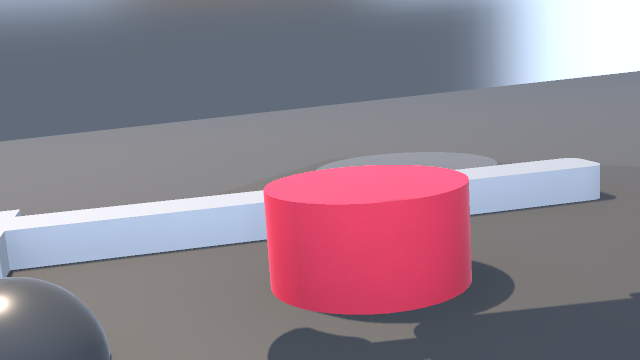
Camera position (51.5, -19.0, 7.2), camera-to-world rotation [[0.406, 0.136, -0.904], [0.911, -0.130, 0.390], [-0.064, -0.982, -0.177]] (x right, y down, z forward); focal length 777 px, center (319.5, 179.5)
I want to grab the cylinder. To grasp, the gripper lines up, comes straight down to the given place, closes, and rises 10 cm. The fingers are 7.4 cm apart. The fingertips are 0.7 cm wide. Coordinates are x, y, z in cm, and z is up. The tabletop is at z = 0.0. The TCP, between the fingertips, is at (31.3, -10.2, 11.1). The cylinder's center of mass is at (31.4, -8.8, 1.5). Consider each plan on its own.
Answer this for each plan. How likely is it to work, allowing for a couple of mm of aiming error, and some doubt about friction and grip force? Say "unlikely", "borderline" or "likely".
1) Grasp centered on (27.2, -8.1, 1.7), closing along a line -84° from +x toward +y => unlikely
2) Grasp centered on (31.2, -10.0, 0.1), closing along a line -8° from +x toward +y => borderline
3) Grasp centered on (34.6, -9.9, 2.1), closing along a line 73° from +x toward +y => unlikely
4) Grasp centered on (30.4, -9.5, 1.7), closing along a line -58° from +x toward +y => likely
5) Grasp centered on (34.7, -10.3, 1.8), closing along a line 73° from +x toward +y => unlikely
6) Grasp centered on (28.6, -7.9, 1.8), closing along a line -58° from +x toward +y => unlikely
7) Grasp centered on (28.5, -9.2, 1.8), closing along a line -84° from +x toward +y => unlikely
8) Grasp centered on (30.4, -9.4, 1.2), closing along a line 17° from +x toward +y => unlikely
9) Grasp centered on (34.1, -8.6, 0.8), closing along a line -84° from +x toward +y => unlikely
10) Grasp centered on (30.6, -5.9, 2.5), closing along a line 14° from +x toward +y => unlikely
